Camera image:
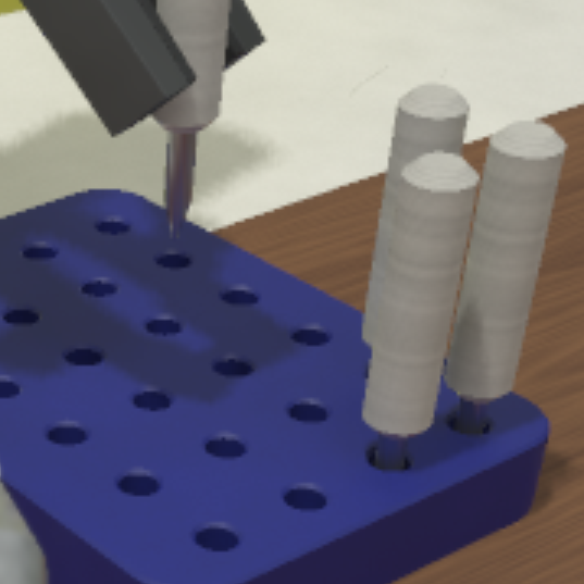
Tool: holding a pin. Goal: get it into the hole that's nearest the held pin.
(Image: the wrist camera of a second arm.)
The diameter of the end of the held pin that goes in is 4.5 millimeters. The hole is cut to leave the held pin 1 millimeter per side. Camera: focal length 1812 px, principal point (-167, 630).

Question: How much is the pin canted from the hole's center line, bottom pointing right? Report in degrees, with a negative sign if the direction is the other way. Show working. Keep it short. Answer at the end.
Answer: Bottom at (174, 239)
30 mm back along its center line: (189, 54)
If it were straight, that would be at (189, 54)
The difference has a component of 0.8 px left
At about 6.83 px/mm, that's 0.8 / 6.83 = 0.1 mm
Its top leans asin(0.1 / 30) = 0° that way
=> 0
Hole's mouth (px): (152, 398)
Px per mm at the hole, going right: 6.0
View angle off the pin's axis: 63 degrees
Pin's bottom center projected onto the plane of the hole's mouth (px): (161, 391)
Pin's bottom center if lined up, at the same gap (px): (164, 245)
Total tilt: 0 degrees
